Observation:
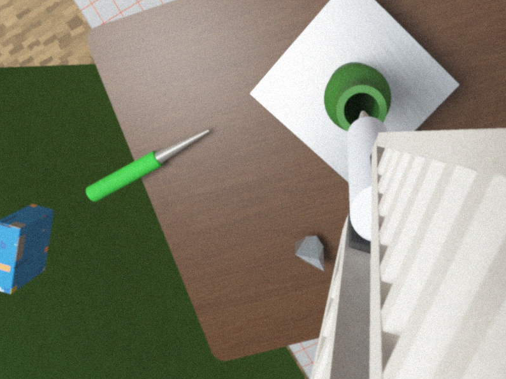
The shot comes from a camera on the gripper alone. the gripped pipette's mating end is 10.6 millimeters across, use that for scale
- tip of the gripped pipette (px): [363, 113]
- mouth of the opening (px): [361, 110]
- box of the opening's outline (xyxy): [343, 92, 379, 128]
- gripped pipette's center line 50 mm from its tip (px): [368, 142]
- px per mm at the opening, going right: 2.2
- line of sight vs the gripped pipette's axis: 12°
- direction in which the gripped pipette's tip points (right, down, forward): [0.03, -0.36, 0.93]

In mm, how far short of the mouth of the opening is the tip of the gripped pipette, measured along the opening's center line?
Hard to tell from nearly end-on: roughly 1 to 26 mm. A side view would help.
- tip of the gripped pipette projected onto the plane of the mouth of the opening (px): [362, 111]
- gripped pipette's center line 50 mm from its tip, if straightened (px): [368, 129]

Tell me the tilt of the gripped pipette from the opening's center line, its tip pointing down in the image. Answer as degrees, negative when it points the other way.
-6

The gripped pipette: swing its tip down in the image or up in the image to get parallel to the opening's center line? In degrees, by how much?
down, 6°

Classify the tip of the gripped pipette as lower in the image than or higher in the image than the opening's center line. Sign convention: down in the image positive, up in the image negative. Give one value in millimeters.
+0.2
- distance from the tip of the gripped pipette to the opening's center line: 0.4 mm
